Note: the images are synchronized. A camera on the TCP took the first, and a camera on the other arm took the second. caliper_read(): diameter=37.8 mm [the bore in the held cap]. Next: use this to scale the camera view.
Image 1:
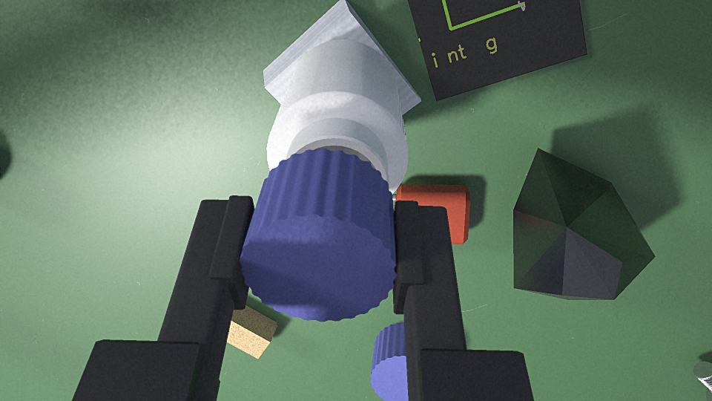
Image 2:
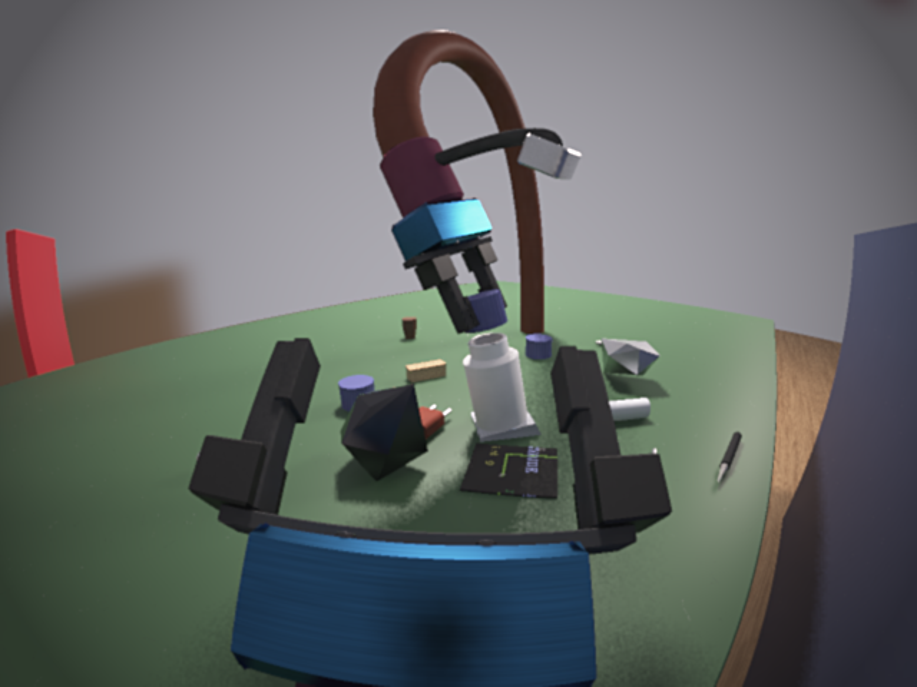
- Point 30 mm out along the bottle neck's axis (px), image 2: [481, 307]
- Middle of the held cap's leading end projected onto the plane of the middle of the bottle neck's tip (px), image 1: [329, 184]
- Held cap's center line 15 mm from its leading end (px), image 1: [322, 237]
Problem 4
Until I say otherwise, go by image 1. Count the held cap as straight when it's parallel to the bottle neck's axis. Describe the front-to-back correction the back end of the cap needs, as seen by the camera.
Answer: Leaning toward the camera
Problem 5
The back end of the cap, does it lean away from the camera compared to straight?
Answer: Yes
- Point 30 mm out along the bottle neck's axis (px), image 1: [330, 241]
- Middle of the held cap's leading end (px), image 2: [485, 326]
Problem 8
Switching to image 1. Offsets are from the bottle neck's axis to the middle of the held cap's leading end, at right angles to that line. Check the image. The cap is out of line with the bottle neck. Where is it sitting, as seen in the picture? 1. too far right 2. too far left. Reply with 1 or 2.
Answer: 2
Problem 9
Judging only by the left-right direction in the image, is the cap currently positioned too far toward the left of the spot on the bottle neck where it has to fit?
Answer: Yes
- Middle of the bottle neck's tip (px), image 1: [335, 185]
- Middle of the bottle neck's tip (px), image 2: [487, 338]
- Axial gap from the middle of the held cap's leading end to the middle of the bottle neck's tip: 11.9 mm
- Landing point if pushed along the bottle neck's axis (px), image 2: [488, 338]
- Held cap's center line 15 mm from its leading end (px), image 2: [481, 310]
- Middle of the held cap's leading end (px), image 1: [327, 204]
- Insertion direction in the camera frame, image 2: [0.20, 0.93, 0.30]
